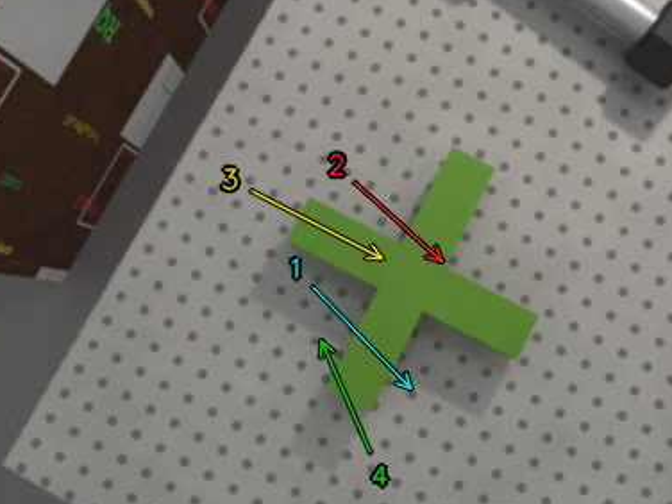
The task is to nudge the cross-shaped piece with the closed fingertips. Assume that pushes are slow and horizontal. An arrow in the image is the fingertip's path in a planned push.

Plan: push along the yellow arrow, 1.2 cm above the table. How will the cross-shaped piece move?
It slides along with almost no turn.
